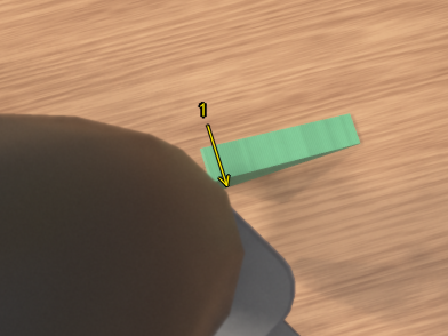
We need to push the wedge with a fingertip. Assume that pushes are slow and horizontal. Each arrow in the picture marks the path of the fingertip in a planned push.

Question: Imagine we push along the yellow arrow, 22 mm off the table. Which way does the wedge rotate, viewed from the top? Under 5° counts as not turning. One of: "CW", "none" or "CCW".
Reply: CCW
